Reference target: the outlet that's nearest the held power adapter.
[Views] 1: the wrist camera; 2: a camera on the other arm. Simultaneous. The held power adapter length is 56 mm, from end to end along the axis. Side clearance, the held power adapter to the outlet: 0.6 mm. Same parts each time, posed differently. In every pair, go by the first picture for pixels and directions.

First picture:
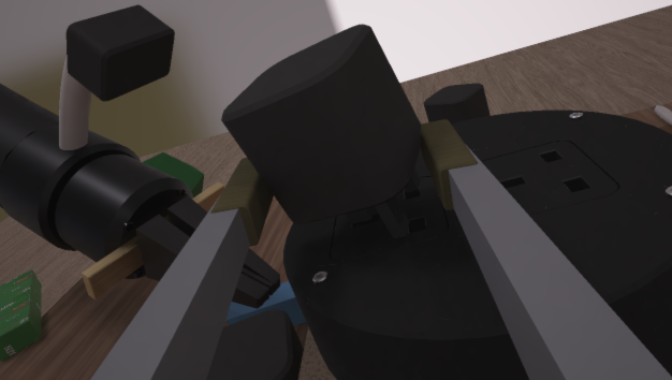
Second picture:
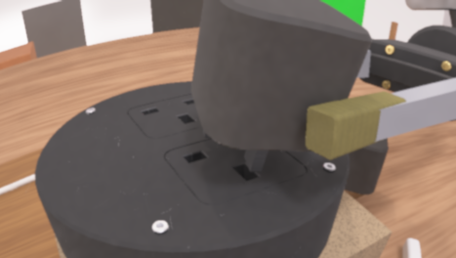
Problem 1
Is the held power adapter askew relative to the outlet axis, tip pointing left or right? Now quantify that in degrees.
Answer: Right, 11 degrees

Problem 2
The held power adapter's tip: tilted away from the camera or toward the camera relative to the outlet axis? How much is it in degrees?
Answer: Away, 3 degrees
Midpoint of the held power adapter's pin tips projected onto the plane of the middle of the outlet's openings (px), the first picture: x=385, y=221
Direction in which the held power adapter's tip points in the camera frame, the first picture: [0.48, 0.80, 0.36]

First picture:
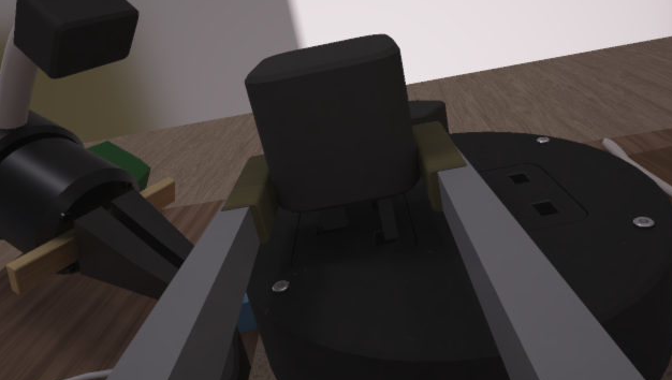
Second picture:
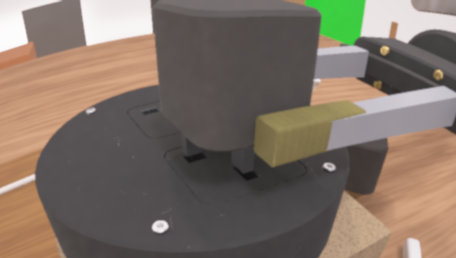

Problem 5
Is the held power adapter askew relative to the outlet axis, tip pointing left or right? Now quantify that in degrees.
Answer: 0 degrees

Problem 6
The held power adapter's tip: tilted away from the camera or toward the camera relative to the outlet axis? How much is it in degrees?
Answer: 0 degrees
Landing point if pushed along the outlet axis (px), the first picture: x=359, y=223
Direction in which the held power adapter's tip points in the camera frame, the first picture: [0.20, 0.92, 0.33]

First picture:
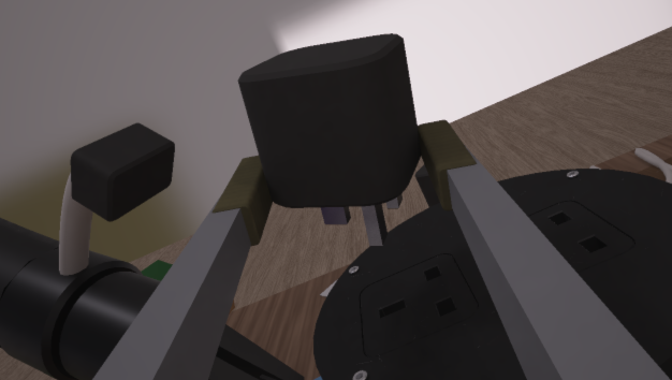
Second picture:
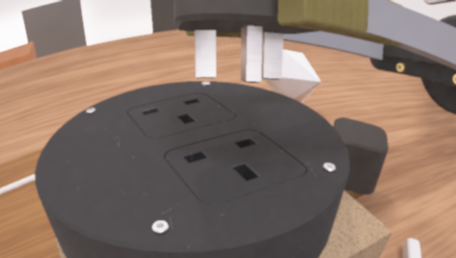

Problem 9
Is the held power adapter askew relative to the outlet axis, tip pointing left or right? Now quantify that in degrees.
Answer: Left, 12 degrees

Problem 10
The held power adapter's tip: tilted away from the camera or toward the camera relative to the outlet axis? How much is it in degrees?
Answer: Away, 9 degrees
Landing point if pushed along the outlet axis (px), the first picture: x=399, y=304
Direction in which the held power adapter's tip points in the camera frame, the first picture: [0.20, 0.92, 0.33]

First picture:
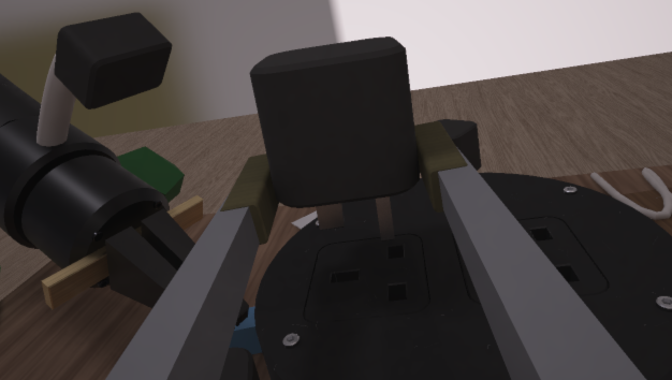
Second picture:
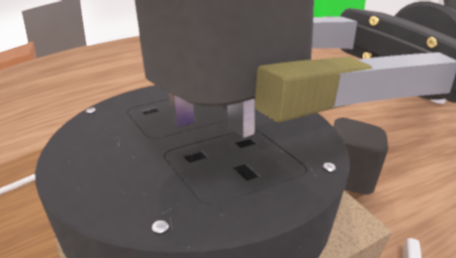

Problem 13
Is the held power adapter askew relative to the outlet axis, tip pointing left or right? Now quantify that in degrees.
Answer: Left, 2 degrees

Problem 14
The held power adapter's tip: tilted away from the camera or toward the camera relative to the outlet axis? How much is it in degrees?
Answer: Toward, 2 degrees
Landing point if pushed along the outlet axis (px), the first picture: x=364, y=266
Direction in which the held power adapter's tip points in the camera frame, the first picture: [0.15, 0.95, 0.29]
